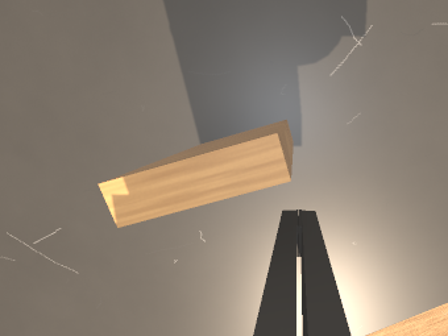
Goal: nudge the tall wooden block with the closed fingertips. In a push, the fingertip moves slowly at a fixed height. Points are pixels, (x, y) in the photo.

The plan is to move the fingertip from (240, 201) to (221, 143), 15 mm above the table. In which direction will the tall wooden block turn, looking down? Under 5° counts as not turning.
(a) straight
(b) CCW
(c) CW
c
